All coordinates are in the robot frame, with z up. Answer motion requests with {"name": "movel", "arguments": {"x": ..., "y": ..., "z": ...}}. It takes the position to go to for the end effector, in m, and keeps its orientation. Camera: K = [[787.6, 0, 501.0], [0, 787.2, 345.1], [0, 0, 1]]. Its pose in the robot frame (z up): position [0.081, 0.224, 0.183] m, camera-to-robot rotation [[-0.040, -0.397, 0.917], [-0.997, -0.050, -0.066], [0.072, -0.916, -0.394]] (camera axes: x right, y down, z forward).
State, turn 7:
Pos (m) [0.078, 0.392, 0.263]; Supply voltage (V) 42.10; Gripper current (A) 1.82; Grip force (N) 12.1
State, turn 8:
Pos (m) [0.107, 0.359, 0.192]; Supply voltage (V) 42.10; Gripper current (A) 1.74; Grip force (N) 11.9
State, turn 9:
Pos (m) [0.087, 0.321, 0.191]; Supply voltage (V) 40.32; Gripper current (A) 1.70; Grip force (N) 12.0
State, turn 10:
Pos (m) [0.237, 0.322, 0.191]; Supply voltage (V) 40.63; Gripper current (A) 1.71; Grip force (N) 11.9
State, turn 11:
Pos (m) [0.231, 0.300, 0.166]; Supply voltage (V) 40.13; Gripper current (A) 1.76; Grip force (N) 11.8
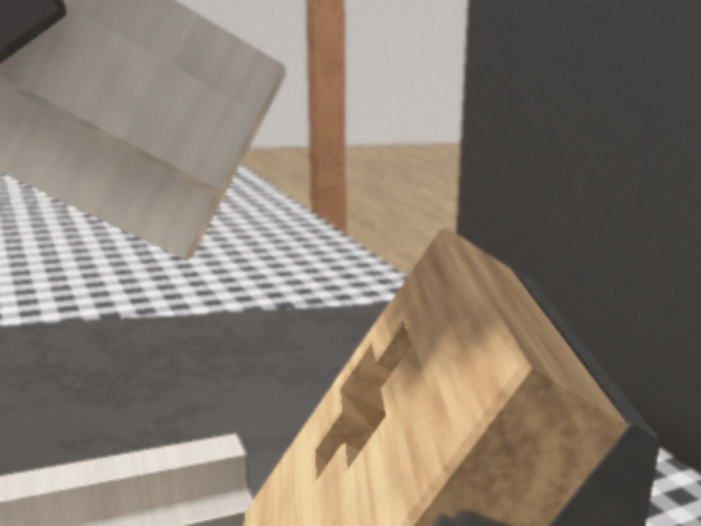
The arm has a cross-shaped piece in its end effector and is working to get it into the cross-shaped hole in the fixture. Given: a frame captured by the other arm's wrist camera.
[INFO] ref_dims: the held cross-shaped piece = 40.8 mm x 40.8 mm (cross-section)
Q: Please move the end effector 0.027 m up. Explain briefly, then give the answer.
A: Now at [0.231, 0.300, 0.166]
Move by [0.000, 0.000, 0.027]
x: 0.231 + 0.000 = 0.231
y: 0.300 + 0.000 = 0.300
z: 0.166 + 0.027 = 0.193
Answer: {"name": "movel", "arguments": {"x": 0.231, "y": 0.300, "z": 0.193}}

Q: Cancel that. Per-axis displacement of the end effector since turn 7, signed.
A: [0.153, -0.092, -0.097]
